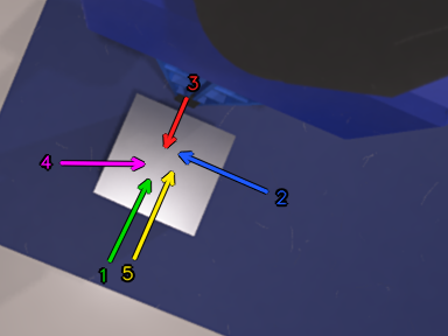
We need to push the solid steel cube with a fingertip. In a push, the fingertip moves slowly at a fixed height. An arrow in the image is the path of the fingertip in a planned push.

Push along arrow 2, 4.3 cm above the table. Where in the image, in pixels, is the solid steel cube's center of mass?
(160, 164)

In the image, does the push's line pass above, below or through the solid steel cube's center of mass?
Above it

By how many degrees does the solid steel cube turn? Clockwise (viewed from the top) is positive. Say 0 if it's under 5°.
-13
